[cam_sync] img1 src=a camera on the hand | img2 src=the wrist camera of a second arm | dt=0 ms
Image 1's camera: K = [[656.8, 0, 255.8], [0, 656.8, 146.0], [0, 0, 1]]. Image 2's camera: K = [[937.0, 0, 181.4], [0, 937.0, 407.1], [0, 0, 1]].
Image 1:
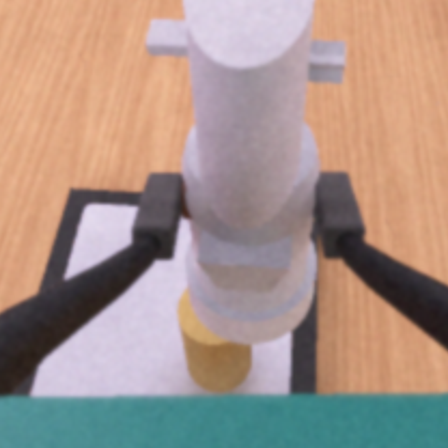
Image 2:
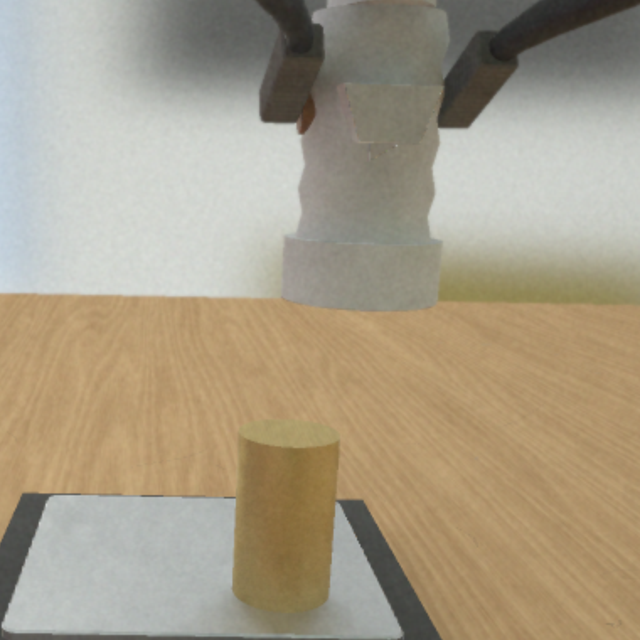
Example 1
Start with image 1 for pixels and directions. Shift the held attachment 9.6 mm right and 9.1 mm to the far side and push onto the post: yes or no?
No. That move goes the wrong way. Move the held attachment 9.6 mm left and 9.1 mm to the far side. Then guide it straight on.
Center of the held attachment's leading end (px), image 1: [250, 285]
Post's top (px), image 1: [214, 308]
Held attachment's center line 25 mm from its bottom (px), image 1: [250, 227]
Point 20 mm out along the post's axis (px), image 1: [211, 273]
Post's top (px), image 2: [289, 432]
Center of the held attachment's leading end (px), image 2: [357, 299]
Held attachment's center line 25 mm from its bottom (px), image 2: [367, 166]
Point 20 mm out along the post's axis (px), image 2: [294, 338]
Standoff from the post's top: 29.3 mm
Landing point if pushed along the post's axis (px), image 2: [347, 444]
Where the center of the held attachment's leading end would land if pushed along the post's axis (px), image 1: [250, 337]

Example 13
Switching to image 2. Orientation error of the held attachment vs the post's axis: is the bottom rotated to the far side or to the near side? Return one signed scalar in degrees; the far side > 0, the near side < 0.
0
